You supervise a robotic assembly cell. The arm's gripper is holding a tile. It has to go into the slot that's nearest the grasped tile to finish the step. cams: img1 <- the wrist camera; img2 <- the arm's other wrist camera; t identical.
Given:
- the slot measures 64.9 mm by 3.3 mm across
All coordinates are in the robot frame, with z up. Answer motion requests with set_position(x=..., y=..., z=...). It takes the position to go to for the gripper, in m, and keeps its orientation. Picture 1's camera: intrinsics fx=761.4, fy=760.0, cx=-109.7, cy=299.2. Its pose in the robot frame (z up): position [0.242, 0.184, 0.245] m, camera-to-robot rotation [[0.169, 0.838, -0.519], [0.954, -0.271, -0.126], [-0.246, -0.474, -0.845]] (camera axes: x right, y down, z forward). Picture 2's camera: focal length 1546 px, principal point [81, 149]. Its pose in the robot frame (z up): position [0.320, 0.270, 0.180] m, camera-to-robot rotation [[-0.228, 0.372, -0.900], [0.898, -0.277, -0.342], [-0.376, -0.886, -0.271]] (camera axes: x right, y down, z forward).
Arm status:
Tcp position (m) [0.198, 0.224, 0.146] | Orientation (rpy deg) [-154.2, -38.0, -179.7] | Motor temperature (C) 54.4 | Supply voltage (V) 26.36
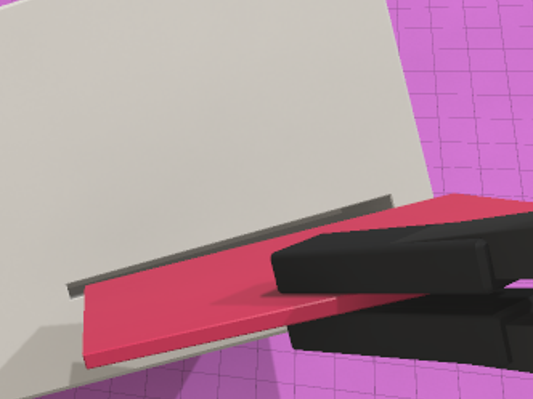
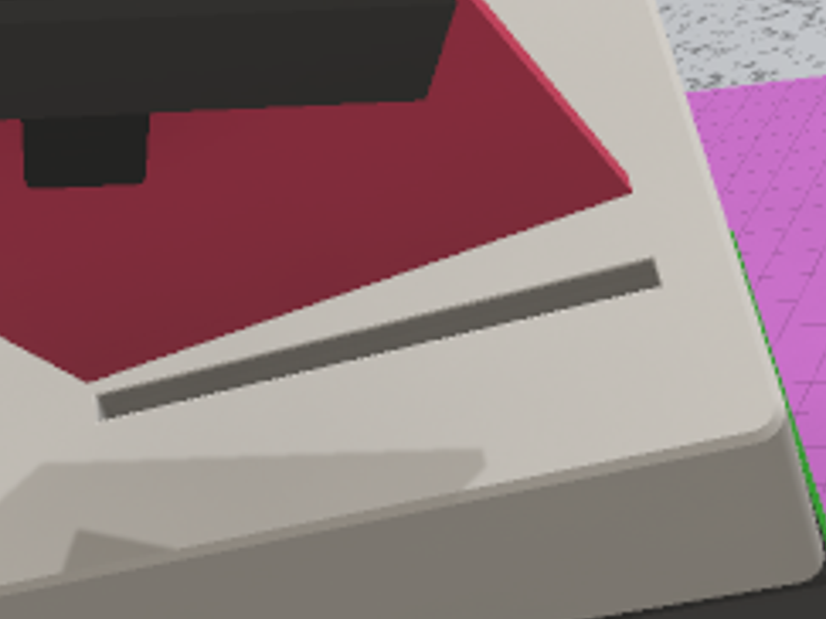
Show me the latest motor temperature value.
54.4 C

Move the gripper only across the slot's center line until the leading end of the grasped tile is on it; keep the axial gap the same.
set_position(x=0.198, y=0.222, z=0.146)

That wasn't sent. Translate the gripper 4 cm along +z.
set_position(x=0.198, y=0.224, z=0.186)
